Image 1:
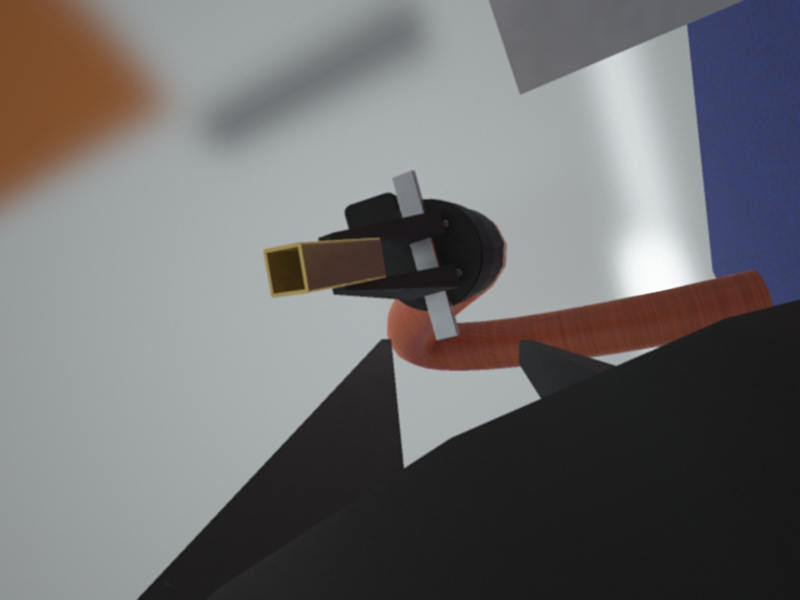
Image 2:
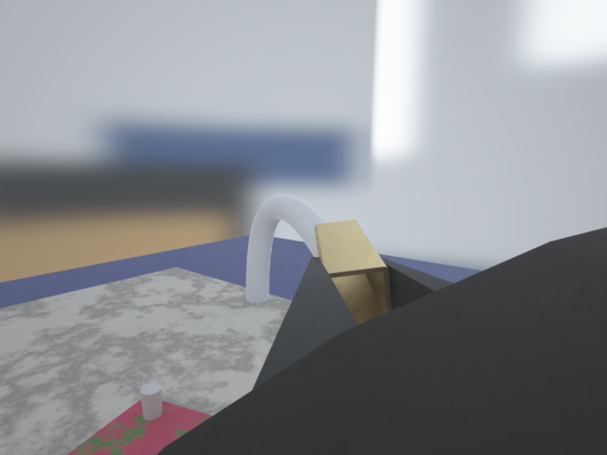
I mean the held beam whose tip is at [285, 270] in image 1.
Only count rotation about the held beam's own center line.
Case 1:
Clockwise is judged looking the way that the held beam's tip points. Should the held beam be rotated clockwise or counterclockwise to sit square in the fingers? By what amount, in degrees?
clockwise, 8 degrees
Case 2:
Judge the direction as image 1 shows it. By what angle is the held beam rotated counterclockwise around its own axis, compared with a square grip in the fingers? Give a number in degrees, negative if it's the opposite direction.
-8
